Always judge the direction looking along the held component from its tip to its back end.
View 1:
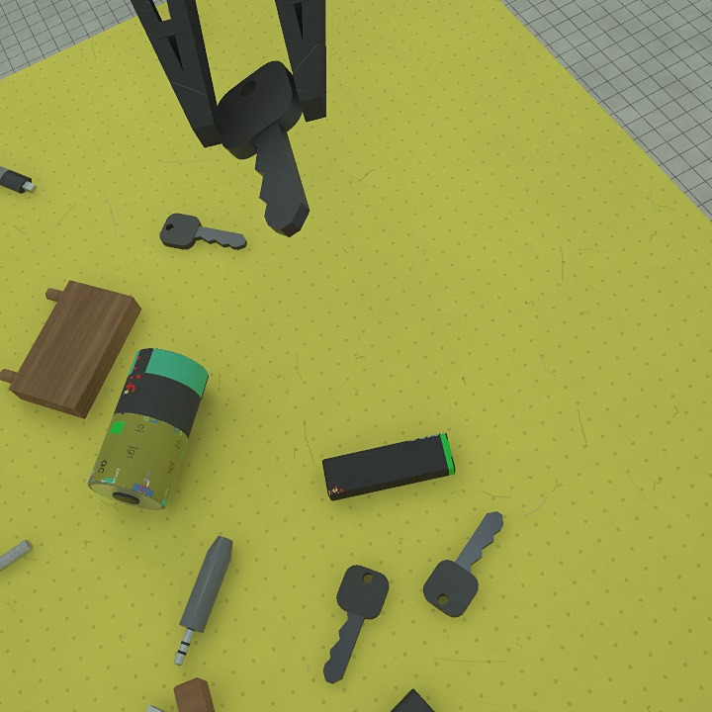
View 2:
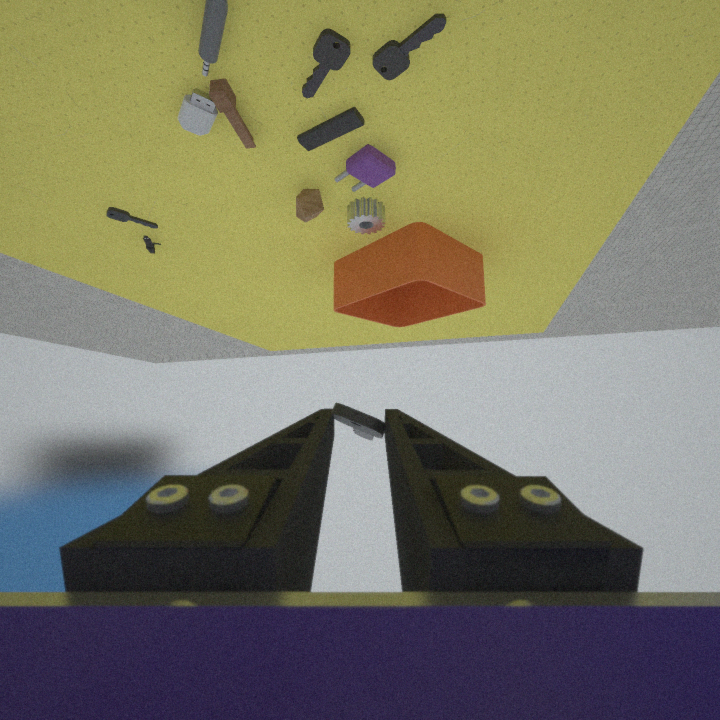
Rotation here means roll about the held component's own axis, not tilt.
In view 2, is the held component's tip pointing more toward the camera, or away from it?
away
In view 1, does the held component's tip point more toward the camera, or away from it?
toward
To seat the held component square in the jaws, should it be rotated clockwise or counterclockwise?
clockwise
